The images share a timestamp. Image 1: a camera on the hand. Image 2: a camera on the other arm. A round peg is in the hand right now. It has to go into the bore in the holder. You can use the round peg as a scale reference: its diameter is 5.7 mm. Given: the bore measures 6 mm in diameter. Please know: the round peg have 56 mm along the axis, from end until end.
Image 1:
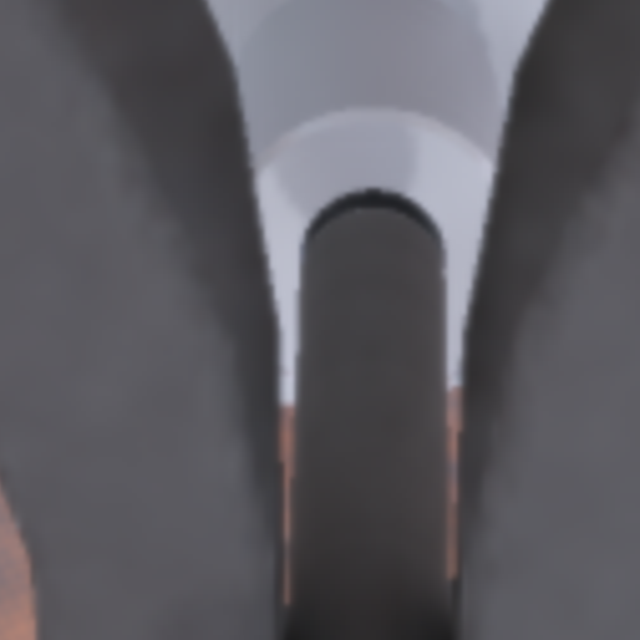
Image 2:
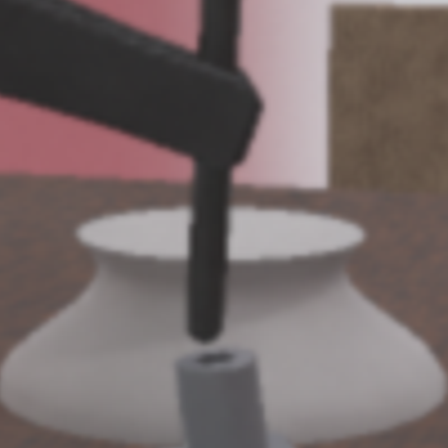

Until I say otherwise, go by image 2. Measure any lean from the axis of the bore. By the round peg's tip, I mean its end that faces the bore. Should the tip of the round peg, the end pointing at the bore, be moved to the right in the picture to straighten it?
Yes
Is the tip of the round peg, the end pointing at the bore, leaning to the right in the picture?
No
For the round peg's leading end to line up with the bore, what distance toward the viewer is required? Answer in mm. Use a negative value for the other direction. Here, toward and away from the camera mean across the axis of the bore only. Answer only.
-0.1
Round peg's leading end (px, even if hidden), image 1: [372, 247]
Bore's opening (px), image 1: [372, 260]
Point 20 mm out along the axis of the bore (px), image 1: [383, 430]
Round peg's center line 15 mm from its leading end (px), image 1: [370, 440]
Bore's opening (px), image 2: [214, 358]
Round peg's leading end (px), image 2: [203, 343]
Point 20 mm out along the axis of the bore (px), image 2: [196, 221]
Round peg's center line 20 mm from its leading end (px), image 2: [210, 204]
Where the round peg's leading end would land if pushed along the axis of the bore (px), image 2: [205, 359]
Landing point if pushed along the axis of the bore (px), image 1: [371, 228]
